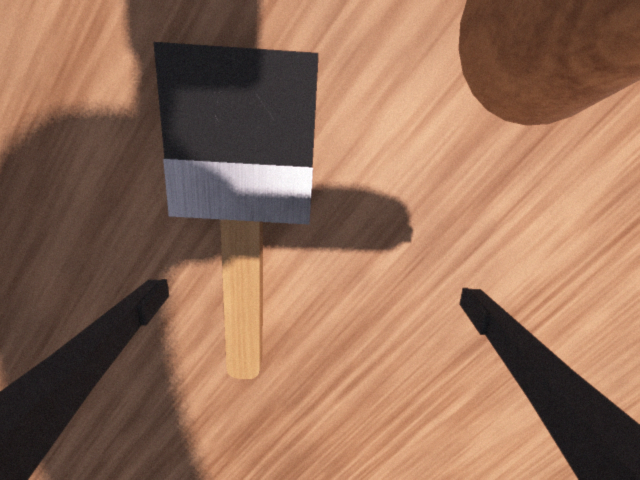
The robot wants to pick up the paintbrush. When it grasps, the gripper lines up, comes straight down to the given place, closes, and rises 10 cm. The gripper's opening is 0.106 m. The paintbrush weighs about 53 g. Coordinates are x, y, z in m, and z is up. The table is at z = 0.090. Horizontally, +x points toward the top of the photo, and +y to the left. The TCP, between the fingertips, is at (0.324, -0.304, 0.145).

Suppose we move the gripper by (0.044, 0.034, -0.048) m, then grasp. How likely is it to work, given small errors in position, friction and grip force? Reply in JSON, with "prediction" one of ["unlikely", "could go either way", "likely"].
{"prediction": "likely"}
